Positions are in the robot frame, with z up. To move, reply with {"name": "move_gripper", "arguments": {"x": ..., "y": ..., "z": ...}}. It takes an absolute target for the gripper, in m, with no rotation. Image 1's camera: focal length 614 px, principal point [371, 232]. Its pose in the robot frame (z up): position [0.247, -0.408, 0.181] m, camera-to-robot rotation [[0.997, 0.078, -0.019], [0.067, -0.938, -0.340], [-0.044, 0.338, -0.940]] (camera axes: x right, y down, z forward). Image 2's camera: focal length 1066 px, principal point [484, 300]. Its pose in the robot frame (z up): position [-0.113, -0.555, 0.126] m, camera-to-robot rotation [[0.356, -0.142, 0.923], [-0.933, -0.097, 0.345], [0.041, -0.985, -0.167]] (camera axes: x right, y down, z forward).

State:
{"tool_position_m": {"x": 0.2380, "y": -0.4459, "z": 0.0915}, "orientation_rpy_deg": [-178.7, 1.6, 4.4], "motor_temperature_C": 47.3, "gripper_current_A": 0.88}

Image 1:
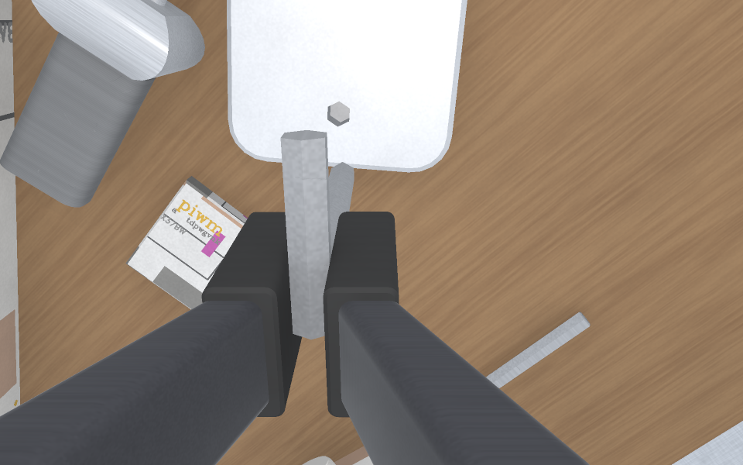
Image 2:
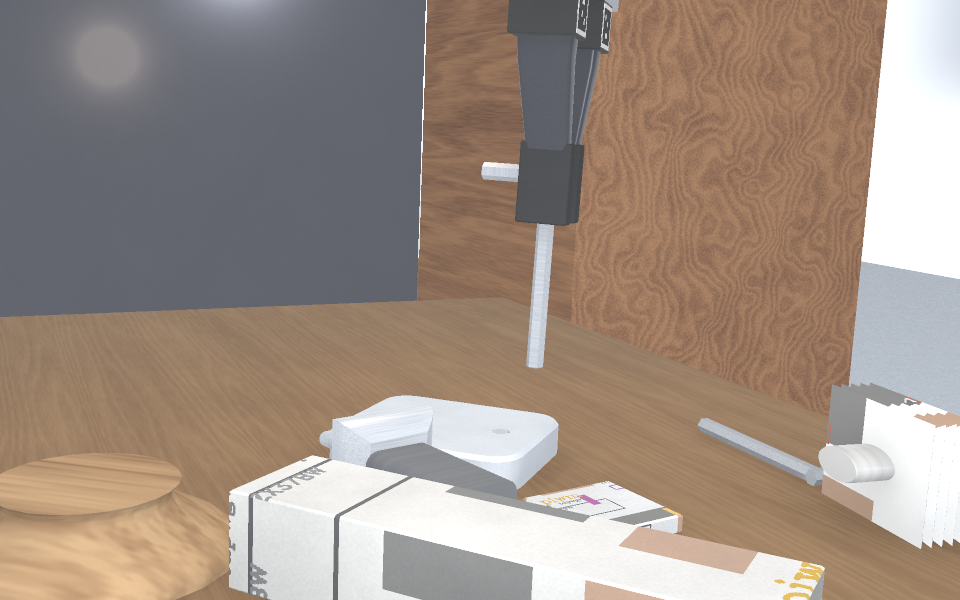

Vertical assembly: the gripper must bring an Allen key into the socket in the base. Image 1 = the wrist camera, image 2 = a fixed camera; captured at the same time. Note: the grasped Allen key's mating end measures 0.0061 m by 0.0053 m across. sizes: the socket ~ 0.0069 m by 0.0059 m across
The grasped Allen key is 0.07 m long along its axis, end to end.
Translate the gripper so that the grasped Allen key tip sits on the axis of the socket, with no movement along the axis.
{"name": "move_gripper", "arguments": {"x": 0.2342, "y": -0.4358, "z": 0.0915}}

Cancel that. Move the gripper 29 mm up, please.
{"name": "move_gripper", "arguments": {"x": 0.2380, "y": -0.4459, "z": 0.1205}}
